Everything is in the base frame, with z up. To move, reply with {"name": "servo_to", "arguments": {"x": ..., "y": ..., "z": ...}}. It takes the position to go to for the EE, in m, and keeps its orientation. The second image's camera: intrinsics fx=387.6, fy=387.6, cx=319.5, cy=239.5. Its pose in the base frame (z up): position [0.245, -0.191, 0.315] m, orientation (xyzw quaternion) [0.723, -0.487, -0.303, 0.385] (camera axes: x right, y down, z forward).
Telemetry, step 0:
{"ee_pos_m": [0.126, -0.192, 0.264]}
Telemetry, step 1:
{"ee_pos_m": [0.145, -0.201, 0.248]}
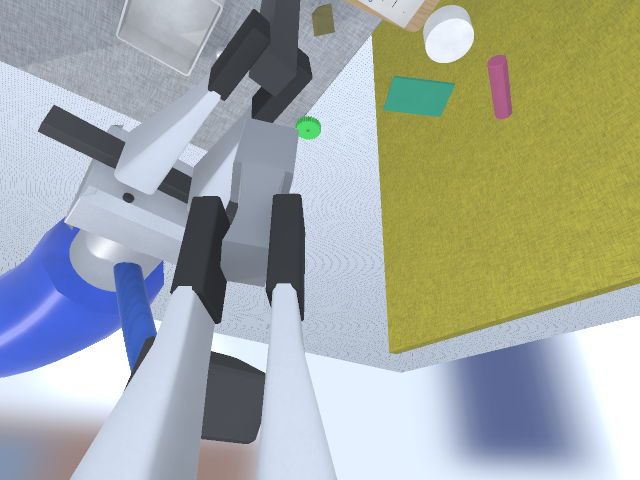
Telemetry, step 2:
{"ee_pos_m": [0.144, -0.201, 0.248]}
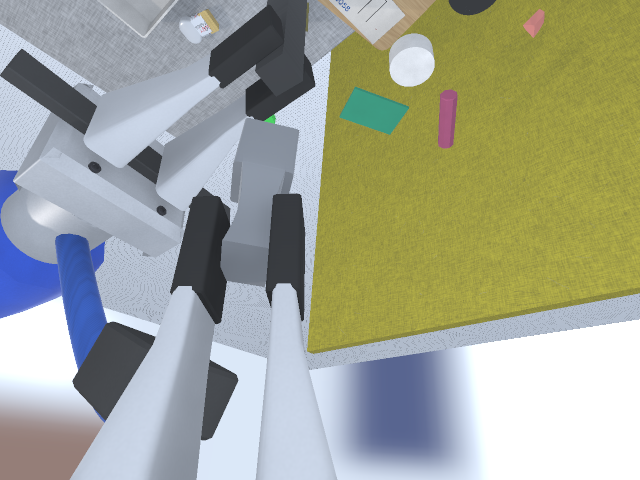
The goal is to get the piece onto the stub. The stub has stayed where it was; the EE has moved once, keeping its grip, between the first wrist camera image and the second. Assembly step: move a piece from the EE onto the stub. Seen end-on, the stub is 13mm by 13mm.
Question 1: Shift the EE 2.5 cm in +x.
{"name": "servo_to", "arguments": {"x": 0.169, "y": -0.201, "z": 0.248}}
